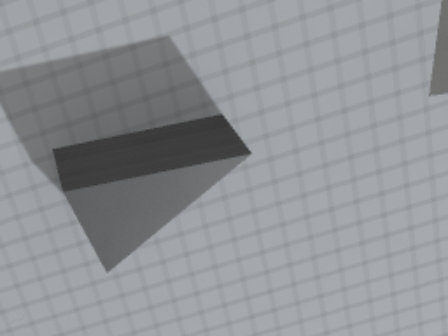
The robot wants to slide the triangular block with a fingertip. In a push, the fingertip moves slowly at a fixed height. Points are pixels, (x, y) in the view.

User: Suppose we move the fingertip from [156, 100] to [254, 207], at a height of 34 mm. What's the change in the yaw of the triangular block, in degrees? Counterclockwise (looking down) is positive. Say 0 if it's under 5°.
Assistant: -37
